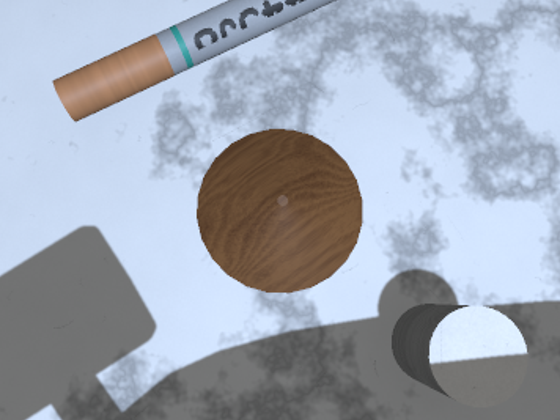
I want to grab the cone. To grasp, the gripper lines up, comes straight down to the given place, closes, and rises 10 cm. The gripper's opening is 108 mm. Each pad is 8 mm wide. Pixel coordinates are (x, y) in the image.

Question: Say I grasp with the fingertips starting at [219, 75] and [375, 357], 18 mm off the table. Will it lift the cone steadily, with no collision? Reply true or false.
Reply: false
